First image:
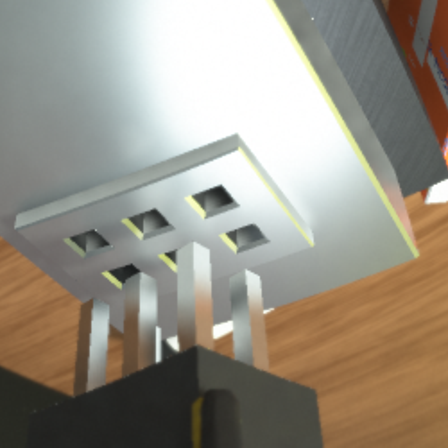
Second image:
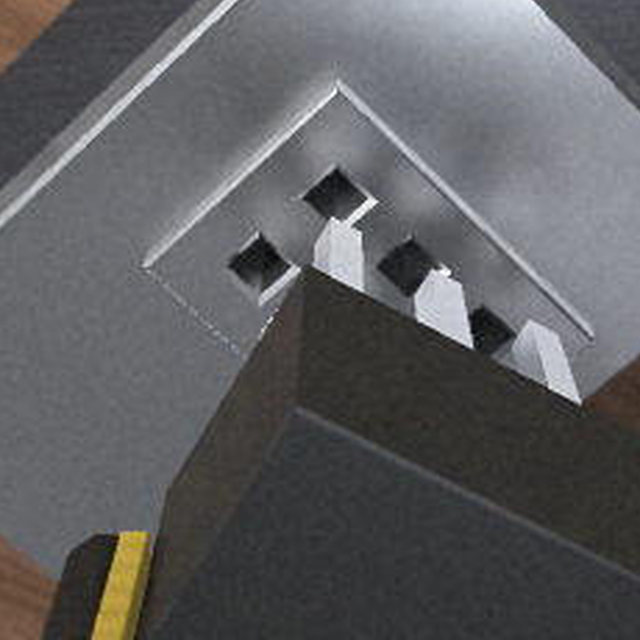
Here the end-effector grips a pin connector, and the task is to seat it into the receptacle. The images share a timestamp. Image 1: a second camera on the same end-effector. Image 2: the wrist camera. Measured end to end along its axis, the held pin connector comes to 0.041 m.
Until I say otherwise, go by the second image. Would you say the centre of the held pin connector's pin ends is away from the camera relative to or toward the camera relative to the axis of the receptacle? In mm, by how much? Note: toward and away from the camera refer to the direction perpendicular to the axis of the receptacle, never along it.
Toward, 1 mm
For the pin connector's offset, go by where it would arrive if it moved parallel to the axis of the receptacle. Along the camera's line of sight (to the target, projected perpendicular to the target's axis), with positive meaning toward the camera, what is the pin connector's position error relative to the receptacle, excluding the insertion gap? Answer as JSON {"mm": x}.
{"mm": 1}
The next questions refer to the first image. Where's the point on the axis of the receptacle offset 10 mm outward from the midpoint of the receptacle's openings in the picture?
(166, 291)
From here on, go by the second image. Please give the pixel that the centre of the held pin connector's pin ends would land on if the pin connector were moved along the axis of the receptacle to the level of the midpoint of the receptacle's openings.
(405, 296)
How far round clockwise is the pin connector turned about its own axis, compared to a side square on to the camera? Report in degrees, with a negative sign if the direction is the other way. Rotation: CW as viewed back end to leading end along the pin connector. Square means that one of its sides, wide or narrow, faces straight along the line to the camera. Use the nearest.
35.1
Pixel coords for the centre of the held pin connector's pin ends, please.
(409, 334)
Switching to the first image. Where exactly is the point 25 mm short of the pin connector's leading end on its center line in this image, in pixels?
(168, 427)
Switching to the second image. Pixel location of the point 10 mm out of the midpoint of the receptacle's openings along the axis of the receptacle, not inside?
(372, 355)
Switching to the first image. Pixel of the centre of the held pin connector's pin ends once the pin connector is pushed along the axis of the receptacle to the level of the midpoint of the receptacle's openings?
(167, 255)
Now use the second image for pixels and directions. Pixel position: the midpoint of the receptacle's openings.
(371, 305)
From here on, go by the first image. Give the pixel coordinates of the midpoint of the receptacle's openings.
(166, 242)
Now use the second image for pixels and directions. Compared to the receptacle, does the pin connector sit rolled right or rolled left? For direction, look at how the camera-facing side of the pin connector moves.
Left
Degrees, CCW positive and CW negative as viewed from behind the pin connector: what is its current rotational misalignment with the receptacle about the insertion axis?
16.4°
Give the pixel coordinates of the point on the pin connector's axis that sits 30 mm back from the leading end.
(429, 544)
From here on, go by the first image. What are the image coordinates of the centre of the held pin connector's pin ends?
(167, 292)
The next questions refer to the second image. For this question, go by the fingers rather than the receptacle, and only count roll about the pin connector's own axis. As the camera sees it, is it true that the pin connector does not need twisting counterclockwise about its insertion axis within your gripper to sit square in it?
No
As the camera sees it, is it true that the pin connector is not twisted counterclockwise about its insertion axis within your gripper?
Yes
